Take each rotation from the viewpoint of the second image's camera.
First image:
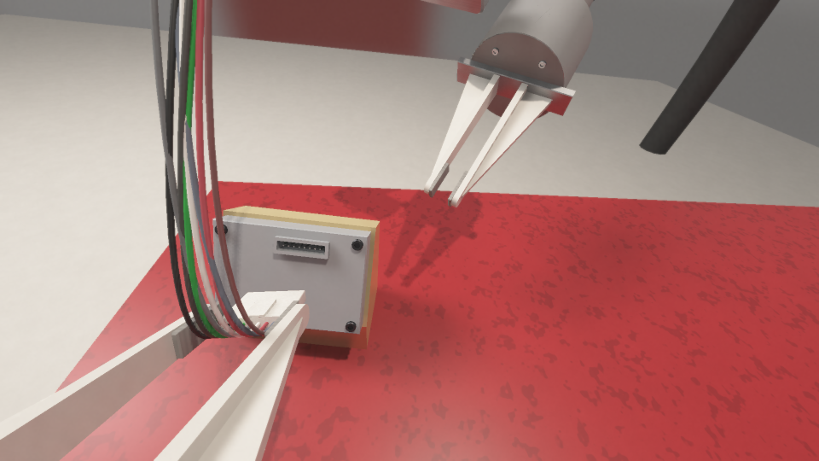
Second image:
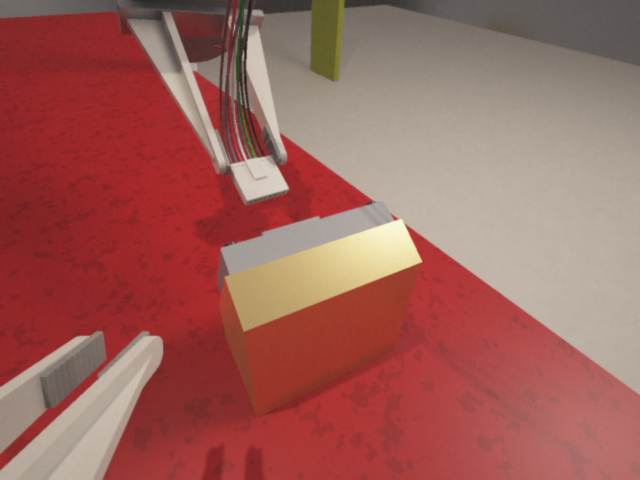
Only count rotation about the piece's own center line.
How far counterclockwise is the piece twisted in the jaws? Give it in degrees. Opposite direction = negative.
0
